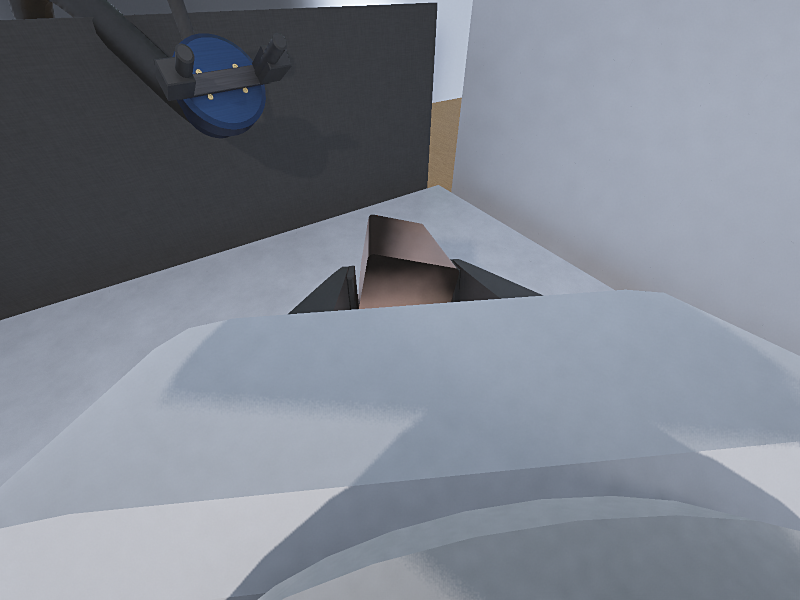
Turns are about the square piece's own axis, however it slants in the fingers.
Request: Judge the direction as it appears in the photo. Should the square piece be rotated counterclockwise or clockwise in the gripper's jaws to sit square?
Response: counterclockwise
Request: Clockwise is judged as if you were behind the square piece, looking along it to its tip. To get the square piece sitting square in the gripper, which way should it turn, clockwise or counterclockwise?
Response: counterclockwise
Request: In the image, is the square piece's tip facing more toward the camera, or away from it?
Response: away
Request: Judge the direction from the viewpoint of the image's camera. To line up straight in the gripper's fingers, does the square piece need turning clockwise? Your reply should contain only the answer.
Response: no
